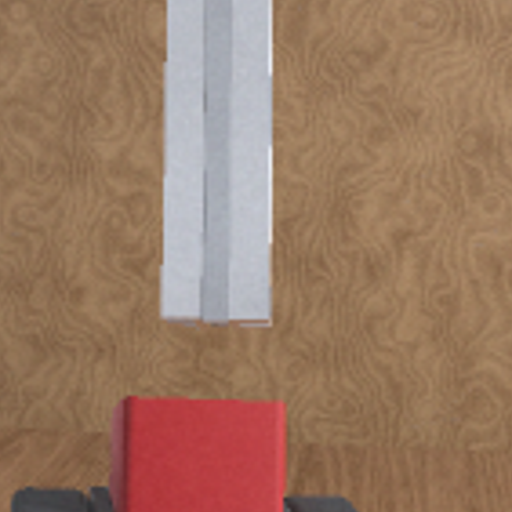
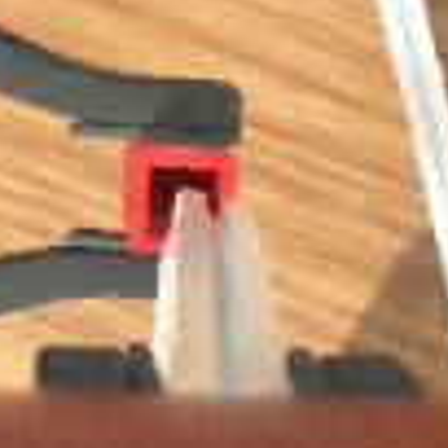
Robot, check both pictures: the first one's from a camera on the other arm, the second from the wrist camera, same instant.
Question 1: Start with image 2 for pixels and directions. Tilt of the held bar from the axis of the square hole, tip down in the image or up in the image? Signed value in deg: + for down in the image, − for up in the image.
0.4
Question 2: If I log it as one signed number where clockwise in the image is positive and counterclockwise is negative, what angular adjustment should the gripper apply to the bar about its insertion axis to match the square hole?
-12.0°
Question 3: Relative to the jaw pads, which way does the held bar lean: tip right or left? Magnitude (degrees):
5.9 deg right
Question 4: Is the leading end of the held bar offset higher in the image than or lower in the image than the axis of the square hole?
lower
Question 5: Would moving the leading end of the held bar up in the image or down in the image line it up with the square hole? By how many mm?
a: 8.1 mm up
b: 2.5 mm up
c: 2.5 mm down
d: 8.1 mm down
b
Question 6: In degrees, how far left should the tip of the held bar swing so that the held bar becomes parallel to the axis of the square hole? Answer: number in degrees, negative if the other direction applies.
3.9
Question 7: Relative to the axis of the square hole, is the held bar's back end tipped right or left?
left
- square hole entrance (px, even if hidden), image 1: (195, 407)
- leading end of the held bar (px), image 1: (217, 323)
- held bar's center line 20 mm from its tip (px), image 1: (220, 121)
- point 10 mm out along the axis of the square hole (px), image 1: (197, 301)
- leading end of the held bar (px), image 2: (206, 231)
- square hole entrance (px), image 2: (183, 203)
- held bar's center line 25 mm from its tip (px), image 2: (207, 264)
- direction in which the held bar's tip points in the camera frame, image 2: [0.11, -0.11, 0.99]
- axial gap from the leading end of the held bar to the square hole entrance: 8.4 mm
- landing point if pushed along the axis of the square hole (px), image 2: (201, 221)
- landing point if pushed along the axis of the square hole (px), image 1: (215, 410)
